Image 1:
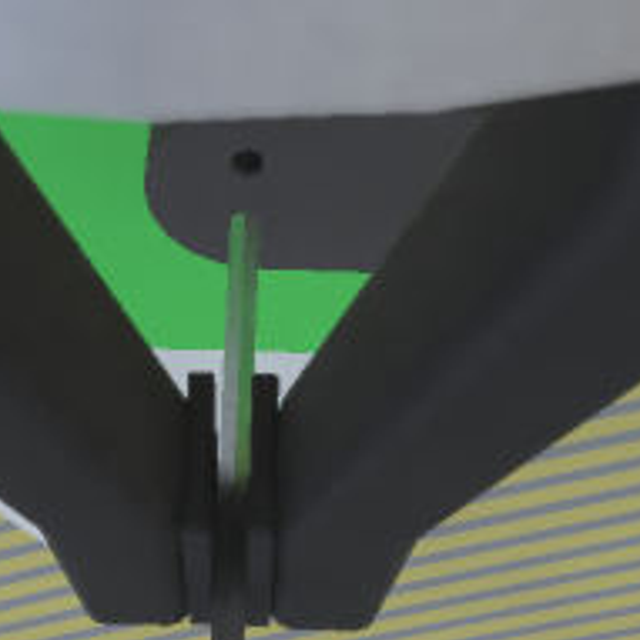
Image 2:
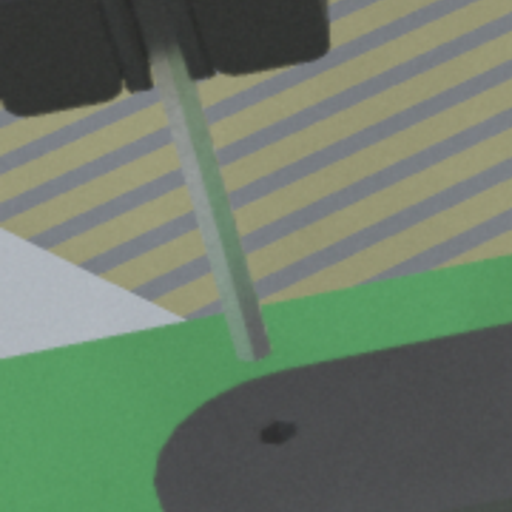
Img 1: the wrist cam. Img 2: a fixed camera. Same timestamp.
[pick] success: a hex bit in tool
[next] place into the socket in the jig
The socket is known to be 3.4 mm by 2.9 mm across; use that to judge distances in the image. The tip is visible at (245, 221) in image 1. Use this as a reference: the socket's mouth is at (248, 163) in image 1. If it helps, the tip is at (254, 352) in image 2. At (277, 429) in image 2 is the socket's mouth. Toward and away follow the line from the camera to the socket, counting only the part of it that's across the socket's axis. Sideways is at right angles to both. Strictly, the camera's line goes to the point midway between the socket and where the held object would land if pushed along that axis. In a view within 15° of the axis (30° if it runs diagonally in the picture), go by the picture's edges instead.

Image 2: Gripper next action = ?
It's lined up and straight, so guide it straight in.

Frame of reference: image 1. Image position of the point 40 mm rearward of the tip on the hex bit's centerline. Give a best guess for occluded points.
(230, 571)

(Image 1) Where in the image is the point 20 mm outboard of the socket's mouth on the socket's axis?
(241, 313)

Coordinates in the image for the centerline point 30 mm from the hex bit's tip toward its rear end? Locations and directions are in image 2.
(166, 47)

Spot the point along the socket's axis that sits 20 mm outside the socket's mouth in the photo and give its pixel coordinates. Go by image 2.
(221, 235)

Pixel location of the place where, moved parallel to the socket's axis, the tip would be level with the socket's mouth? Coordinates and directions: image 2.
(277, 429)

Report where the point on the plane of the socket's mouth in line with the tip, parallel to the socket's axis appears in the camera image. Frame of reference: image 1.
(248, 163)
